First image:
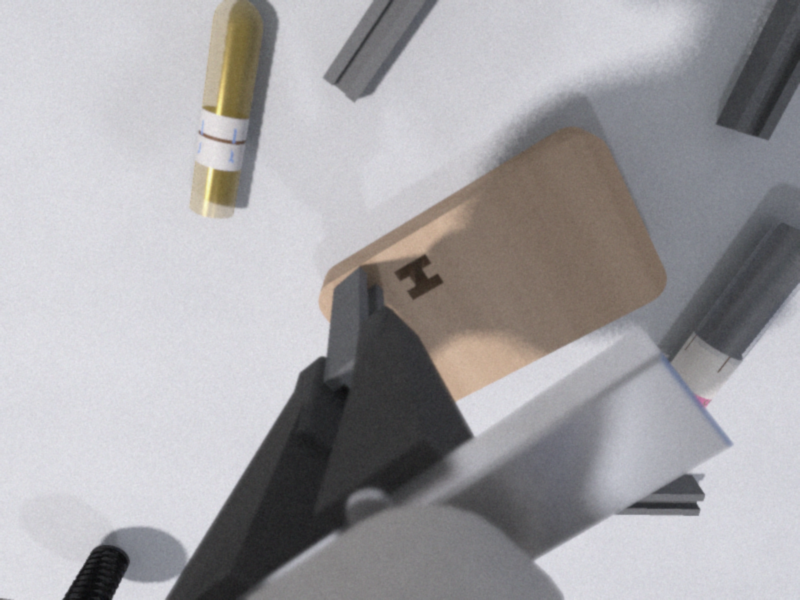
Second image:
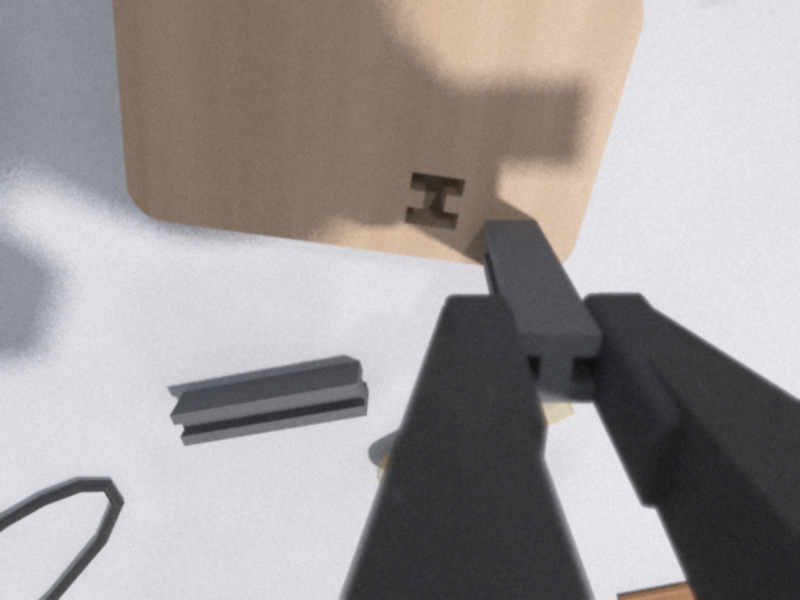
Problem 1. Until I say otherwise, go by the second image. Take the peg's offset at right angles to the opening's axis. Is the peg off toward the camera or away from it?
away
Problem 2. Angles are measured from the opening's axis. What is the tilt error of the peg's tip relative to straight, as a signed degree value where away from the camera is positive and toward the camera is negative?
+3°
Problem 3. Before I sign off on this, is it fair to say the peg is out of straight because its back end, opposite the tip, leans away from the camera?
No
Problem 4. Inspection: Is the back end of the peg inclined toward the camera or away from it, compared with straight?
The back end is inclined 3° toward the camera.
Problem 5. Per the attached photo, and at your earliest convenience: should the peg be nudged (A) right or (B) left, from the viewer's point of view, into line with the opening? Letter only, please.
B
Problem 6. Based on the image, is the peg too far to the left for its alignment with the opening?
No
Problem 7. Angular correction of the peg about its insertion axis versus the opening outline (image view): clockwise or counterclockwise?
clockwise
